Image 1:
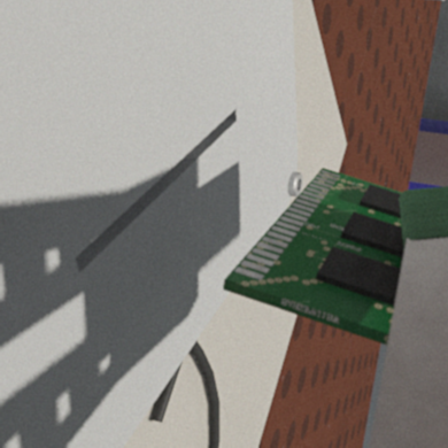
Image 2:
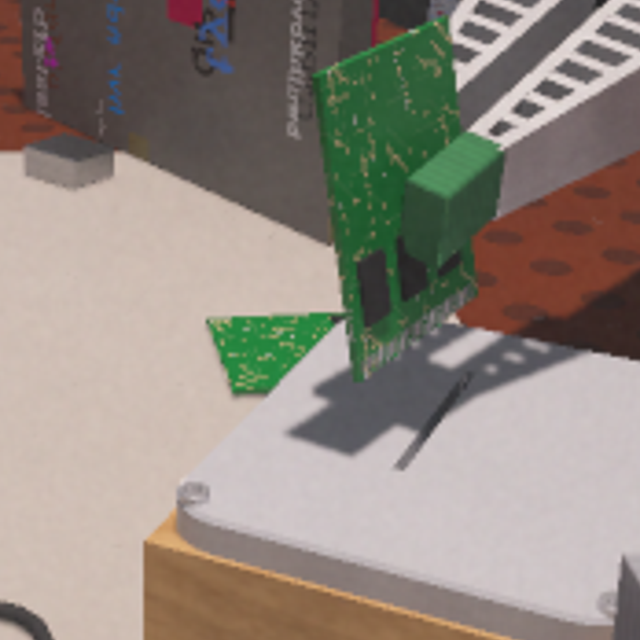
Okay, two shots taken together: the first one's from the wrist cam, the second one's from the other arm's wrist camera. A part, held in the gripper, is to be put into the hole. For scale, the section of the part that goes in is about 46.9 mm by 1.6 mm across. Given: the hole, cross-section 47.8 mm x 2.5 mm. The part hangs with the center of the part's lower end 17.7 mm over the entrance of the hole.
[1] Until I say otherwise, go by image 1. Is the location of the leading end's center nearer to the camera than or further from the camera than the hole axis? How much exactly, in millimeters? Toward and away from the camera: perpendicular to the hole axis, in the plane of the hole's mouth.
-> further, 3.7 mm

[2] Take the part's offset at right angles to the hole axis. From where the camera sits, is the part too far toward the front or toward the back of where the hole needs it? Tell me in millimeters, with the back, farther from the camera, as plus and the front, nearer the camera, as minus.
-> +3.7 mm

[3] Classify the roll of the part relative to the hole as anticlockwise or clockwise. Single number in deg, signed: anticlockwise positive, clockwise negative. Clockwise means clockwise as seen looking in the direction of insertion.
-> -12

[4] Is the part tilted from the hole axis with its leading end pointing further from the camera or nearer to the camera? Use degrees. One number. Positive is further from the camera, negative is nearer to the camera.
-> -7

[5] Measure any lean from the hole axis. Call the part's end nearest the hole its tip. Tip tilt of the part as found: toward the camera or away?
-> As found, the tip is tilted 7° toward the camera.

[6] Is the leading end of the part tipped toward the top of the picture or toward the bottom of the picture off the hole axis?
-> up

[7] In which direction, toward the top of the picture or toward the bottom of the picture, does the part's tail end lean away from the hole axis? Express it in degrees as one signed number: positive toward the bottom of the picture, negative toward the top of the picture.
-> 8
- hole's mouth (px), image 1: [172, 175]
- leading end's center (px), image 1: [282, 215]
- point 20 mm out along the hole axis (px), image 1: [292, 194]
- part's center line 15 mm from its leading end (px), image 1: [373, 244]
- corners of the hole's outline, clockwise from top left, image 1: [75, 257], [235, 108], [236, 120], [79, 273]
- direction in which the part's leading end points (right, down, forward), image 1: [-0.95, -0.30, 0.10]
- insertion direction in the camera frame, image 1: [-0.97, -0.14, 0.21]
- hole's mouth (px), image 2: [437, 417]
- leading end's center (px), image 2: [419, 337]
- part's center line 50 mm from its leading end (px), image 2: [390, 94]
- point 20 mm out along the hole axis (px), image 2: [445, 329]
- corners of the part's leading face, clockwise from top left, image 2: [354, 381], [470, 296], [477, 296], [361, 382]
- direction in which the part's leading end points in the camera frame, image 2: [0.15, 0.93, 0.35]
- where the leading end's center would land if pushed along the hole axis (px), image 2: [412, 414]
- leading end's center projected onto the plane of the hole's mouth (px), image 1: [179, 198]

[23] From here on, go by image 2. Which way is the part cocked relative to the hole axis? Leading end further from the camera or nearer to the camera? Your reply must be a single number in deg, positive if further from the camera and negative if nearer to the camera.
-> -2
